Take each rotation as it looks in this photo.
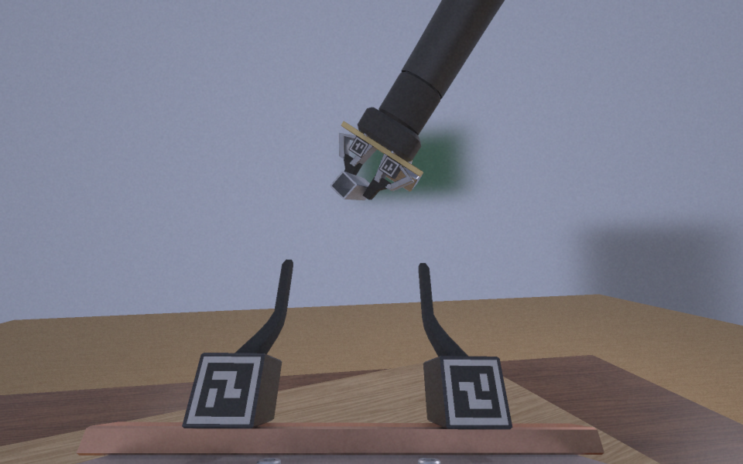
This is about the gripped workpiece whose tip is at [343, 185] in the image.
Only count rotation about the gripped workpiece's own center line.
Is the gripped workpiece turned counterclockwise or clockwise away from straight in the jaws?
clockwise
